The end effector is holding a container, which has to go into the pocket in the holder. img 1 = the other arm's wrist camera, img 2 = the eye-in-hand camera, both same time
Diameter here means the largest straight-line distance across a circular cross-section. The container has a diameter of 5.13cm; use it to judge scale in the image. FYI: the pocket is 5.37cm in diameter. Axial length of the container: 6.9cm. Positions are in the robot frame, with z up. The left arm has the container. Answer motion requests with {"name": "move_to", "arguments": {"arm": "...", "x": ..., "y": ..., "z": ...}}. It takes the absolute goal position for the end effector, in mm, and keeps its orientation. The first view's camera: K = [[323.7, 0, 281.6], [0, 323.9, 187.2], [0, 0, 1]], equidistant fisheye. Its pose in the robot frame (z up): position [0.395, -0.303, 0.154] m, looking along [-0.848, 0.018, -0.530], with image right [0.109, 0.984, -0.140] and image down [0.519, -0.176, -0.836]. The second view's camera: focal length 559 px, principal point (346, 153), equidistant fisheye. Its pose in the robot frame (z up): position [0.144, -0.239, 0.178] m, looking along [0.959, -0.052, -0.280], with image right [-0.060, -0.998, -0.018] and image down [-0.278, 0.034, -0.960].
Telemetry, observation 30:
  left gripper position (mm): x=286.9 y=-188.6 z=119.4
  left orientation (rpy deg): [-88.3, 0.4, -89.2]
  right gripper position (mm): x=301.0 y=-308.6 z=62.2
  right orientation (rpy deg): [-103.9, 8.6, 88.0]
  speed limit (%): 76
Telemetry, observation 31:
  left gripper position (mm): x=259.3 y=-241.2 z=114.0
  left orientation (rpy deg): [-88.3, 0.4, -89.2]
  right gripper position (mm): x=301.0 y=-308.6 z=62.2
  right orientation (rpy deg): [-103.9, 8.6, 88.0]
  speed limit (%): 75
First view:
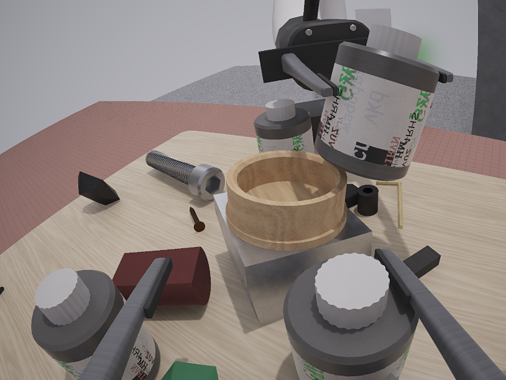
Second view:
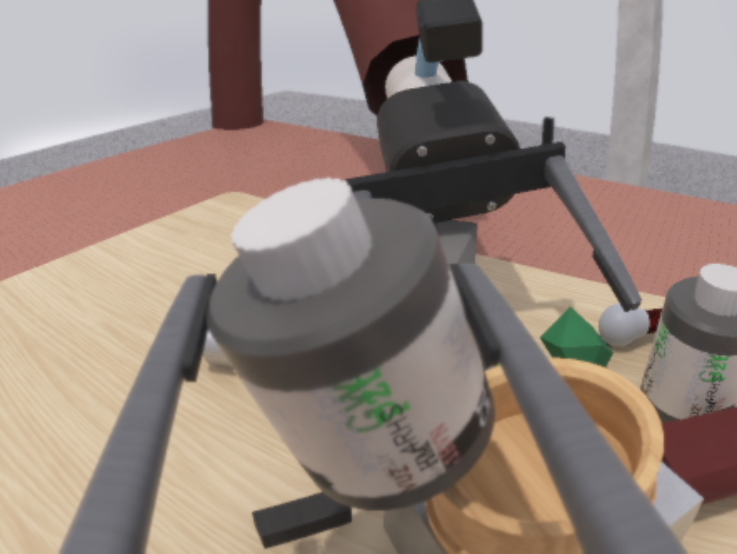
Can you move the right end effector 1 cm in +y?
{"name": "move_to", "arguments": {"arm": "right", "x": 301.0, "y": -298.6, "z": 62.2}}

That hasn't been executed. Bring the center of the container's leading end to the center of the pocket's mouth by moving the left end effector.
{"name": "move_to", "arguments": {"arm": "left", "x": 253.8, "y": -280.5, "z": 110.5}}
